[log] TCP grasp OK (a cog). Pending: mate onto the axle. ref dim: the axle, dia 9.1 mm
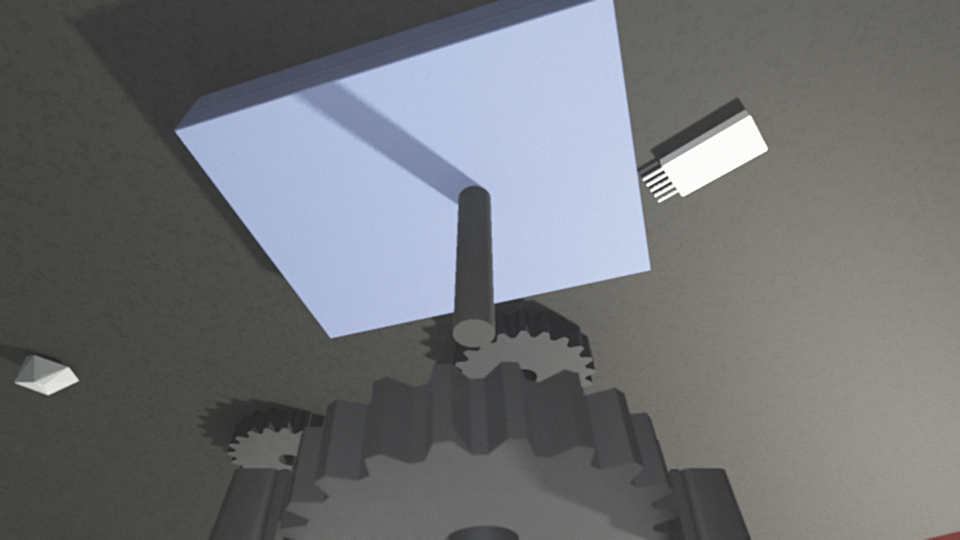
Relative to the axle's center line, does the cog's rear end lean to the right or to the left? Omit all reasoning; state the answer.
right
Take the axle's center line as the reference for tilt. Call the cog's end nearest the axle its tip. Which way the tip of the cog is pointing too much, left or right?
It points too much to the left.
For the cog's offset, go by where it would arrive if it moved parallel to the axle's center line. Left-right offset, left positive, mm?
-0.9 mm
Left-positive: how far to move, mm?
0.9 mm
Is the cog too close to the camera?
Yes.
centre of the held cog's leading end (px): [478, 471]
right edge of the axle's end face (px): [495, 333]
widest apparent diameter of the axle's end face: 42 px
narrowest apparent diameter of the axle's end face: 27 px
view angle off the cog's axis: 63°
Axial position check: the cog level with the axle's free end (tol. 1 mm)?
no
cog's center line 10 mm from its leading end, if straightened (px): [478, 536]
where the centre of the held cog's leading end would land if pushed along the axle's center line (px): [478, 306]
